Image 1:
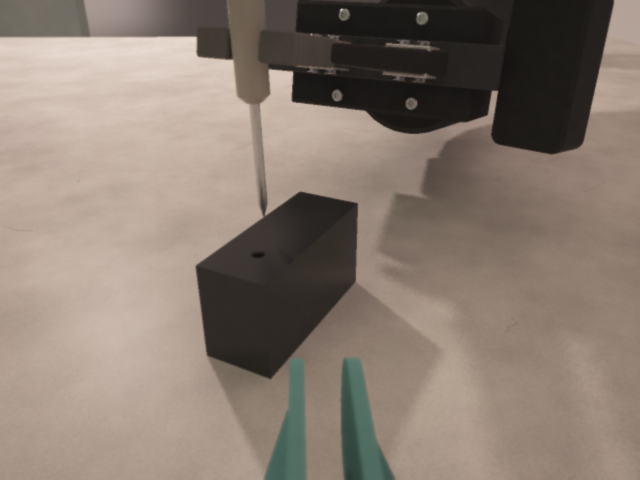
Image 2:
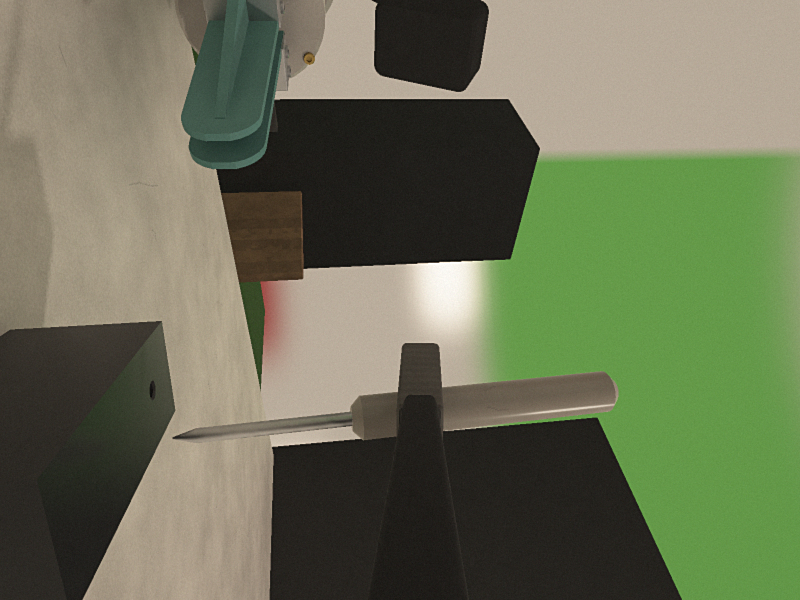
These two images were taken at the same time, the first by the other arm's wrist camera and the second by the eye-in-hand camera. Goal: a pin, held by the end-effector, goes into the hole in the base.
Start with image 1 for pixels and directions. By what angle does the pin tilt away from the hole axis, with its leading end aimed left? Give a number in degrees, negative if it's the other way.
-1.4

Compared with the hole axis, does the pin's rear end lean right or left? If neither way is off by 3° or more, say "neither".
neither

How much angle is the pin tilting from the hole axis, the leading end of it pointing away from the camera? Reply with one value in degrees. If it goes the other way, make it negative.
2.1

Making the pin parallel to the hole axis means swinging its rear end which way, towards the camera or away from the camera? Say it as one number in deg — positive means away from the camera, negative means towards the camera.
2.1

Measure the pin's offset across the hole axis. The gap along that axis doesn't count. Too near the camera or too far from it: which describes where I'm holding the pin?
Too far from it.

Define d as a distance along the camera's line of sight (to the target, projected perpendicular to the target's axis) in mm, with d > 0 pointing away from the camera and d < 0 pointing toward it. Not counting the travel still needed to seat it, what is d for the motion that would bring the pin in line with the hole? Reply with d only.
-13
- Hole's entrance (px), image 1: (258, 254)
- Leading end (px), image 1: (263, 216)
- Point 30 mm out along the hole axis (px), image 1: (251, 157)
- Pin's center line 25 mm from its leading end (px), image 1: (257, 139)
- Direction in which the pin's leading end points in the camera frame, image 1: [0.02, 0.86, 0.50]
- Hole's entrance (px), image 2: (152, 390)
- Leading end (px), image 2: (172, 438)
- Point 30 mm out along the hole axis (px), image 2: (293, 380)
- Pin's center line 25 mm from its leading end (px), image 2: (299, 424)
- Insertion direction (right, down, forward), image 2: [-0.99, 0.05, -0.14]
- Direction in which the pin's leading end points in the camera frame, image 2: [-0.98, 0.07, -0.18]
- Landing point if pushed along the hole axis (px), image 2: (139, 441)
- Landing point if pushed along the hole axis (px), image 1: (264, 234)
